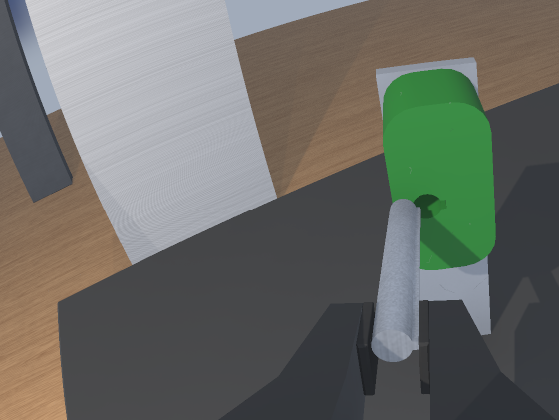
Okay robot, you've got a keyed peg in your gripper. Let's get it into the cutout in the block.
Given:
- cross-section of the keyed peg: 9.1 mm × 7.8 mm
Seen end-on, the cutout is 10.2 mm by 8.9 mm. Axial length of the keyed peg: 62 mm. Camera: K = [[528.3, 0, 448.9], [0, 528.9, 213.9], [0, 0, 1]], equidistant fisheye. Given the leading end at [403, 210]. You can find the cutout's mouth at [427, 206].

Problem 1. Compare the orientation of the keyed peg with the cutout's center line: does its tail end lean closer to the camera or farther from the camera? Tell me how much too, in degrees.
11° closer

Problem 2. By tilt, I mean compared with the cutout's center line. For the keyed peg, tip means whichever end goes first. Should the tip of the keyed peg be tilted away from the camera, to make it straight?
No

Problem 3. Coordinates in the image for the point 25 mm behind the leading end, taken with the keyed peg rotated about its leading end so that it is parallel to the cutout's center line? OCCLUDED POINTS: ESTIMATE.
[406, 266]

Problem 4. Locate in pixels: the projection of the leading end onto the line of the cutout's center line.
[427, 208]

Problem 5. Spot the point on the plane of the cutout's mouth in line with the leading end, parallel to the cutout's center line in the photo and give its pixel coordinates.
[402, 209]

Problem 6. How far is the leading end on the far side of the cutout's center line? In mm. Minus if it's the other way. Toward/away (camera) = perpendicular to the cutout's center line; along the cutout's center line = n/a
0.0

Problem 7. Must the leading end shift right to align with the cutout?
yes

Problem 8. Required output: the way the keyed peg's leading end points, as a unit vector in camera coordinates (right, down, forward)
[-0.04, -0.41, 0.91]

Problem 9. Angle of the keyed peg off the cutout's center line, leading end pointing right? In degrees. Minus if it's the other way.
+3

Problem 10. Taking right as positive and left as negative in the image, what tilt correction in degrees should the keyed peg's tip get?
-3°

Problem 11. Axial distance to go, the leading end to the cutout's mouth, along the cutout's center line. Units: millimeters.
0.9 mm

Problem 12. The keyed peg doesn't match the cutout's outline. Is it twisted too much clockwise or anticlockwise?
clockwise

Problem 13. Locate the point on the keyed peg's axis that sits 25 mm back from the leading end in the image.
[399, 251]
